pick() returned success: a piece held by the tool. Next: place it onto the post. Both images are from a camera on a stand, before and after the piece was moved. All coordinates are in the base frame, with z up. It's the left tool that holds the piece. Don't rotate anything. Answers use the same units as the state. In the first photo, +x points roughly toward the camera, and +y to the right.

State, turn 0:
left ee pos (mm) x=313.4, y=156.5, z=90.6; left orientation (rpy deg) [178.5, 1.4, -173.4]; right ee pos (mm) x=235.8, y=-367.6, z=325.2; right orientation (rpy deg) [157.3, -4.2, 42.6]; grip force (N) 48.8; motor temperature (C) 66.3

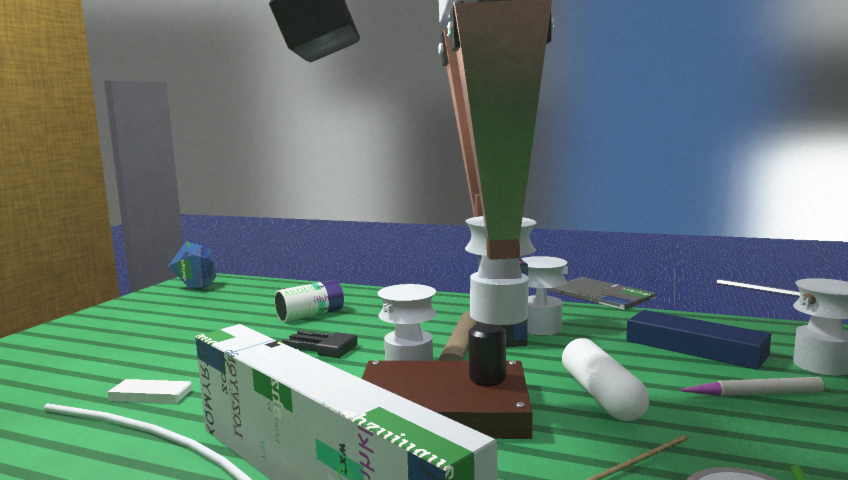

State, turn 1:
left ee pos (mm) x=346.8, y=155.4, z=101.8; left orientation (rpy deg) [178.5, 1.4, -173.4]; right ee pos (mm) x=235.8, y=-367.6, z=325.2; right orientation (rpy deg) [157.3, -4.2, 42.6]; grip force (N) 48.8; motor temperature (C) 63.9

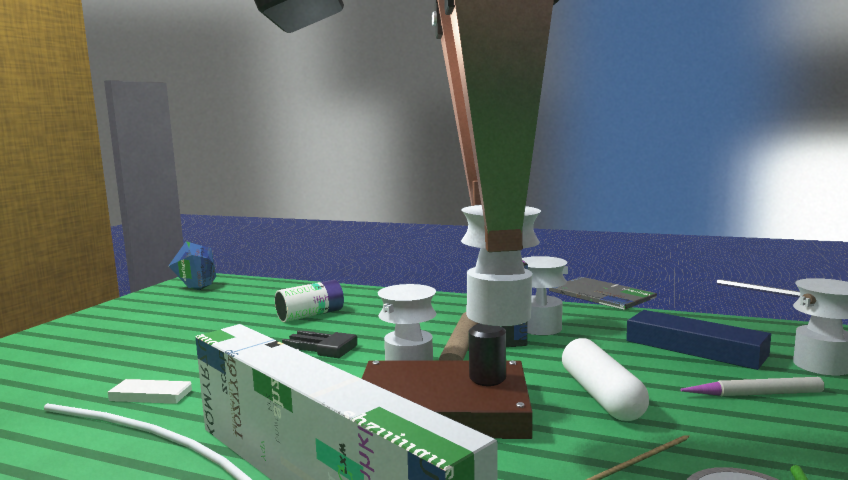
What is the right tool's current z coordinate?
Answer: 325.2 mm
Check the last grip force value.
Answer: 48.8 N
